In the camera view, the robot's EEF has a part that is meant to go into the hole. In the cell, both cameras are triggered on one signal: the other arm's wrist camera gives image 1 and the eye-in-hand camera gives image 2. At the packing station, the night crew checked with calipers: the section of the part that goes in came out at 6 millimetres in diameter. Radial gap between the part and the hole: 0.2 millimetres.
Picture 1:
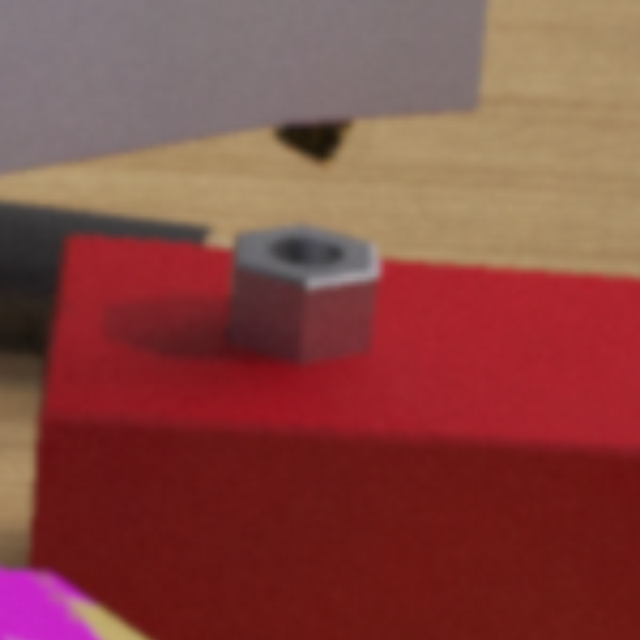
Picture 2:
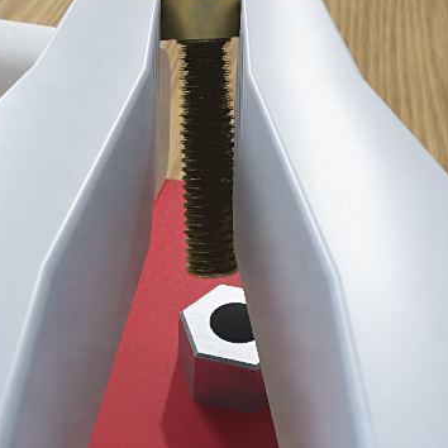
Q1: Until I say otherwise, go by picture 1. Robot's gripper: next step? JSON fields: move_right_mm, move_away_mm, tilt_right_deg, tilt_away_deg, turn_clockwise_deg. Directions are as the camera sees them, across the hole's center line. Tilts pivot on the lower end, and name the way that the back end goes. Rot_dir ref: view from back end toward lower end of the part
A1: {"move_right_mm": 1.2, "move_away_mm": -2.8, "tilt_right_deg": -24, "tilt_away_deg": -12, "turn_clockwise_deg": 0}
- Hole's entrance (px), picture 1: (306, 251)
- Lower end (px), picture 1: (300, 152)
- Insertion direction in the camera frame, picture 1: [-0.13, 0.92, 0.36]
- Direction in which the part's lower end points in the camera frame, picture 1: [-0.50, 0.86, 0.09]
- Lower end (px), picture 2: (213, 271)
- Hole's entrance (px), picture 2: (237, 322)
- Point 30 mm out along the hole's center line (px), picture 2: (255, 86)
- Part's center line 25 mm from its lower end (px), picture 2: (203, 35)
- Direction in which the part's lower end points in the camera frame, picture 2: [0.04, 1.00, 0.07]
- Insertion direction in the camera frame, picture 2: [-0.04, 0.86, 0.50]
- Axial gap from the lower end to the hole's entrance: 7.5 mm
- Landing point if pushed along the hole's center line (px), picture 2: (210, 323)
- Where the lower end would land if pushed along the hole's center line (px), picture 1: (293, 237)
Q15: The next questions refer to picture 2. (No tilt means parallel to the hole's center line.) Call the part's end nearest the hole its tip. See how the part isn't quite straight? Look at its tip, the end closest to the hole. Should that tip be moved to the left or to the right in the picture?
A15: Left
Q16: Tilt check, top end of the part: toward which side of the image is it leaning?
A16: Left
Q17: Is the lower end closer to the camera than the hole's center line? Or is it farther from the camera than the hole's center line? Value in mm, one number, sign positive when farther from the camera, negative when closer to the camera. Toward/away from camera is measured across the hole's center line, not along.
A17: -0.5
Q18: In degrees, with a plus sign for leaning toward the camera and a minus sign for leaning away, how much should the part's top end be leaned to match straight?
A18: +26°
